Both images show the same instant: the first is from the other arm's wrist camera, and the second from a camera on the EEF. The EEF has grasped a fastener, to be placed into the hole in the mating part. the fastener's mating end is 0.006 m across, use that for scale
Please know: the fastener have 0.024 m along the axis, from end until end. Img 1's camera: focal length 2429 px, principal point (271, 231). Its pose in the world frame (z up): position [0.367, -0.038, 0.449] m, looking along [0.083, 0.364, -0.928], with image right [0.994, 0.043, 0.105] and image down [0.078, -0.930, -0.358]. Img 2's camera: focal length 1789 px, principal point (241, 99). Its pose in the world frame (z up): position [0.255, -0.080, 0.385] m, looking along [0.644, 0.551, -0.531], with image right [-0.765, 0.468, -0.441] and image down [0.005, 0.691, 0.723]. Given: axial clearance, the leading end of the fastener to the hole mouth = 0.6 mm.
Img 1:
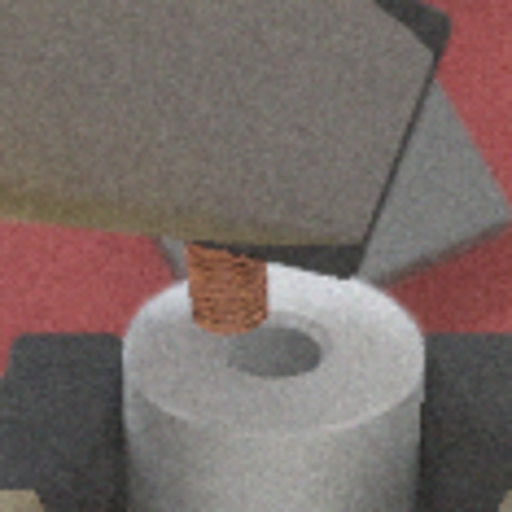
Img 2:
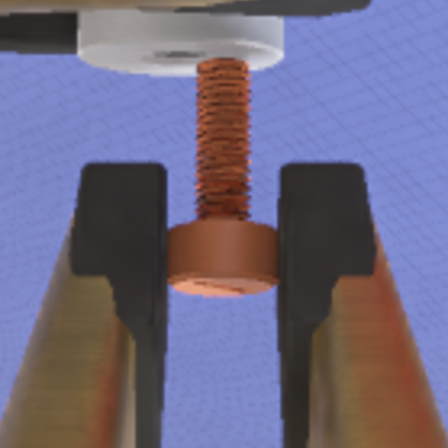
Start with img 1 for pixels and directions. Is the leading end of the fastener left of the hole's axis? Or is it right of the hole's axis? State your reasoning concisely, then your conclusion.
Tip at (231, 311), hole at (274, 343)
Gap along the axis ≈ 0.6 mm
Pushed straight in, it lands at (231, 317)
Its miss has a component of 43.4 px left
Scale that way ≈ 13.78 px/mm
Offset = 43.4 / 13.78 = 3.1 mm
Answer: Left

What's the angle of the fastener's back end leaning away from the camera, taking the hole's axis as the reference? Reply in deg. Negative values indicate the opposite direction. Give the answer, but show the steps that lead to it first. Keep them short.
Tip at (231, 311)
10 mm back along its center line: (220, 202)
If it were straight, that would be at (232, 194)
The difference has a component of 7.6 px towards the camera
At about 7.33 px/mm, that's 7.6 / 7.33 = 1.0 mm
Its back end leans asin(1.0 / 10) = 6° that way, so its tip points away from the camera
Answer: -6

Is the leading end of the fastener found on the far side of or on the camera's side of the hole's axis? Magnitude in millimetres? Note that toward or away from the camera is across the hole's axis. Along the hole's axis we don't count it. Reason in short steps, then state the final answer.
Img 1: tip at (231, 311), hole at (274, 343)
Img 2: tip at (223, 65), hole at (180, 59)
Let g be the gap along the axis, d the offset away from img 1's camera, and s the offset to the right in img 1
s ≈ -3.1 mm
In img 1 it looks 2.3 mm out along the axis: 0.82 g + 0.57 d + 0.01 s = 2.3
In img 2 it looks 4.5 mm across the axis (right is positive): 0.64 d - 0.77 s = 4.5
Solving: g = 0.5 mm, d = 3.3 mm
Answer: Far side, 3.3 mm
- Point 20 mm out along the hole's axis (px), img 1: (279, 100)
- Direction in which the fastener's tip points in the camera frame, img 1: [0.06, 0.79, 0.61]
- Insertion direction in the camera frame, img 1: [-0.02, 0.85, 0.53]
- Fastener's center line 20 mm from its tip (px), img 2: (222, 249)
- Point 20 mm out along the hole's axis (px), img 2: (179, 247)
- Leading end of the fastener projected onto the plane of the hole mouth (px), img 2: (223, 60)

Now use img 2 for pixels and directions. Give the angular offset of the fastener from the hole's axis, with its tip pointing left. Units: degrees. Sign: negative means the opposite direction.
0

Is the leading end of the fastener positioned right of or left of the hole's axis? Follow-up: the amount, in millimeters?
Right, 4.5 mm

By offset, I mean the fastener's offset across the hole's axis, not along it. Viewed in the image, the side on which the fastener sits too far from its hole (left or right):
Right
